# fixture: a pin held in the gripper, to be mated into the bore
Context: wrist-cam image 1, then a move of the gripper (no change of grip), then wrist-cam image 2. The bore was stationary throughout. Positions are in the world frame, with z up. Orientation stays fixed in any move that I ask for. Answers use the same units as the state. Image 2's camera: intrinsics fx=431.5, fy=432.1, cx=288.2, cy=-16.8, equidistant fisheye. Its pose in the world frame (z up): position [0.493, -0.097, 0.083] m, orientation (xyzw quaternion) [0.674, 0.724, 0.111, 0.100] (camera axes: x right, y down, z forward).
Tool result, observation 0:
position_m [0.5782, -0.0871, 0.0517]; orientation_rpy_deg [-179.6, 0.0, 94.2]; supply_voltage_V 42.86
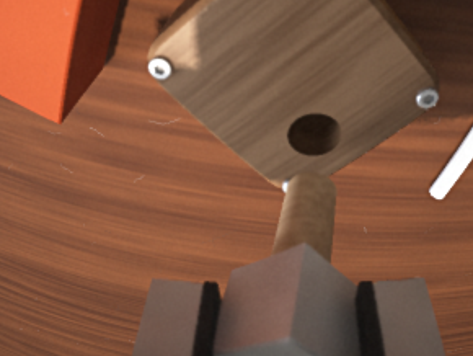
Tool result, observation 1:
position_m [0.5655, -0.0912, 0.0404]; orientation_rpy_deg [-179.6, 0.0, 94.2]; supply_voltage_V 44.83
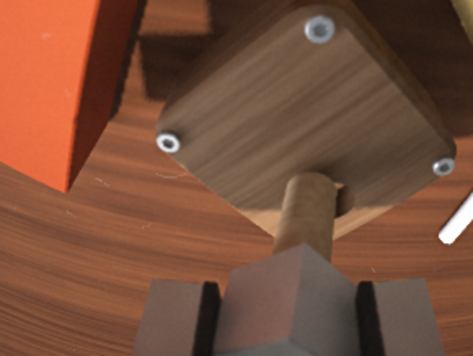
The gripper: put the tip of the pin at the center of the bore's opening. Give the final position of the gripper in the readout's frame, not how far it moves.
[0.5714, -0.0864, 0.0384]
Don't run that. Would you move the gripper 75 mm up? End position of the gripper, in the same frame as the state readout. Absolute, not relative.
[0.5655, -0.0912, 0.1154]
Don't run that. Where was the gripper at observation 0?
[0.5782, -0.0871, 0.0517]
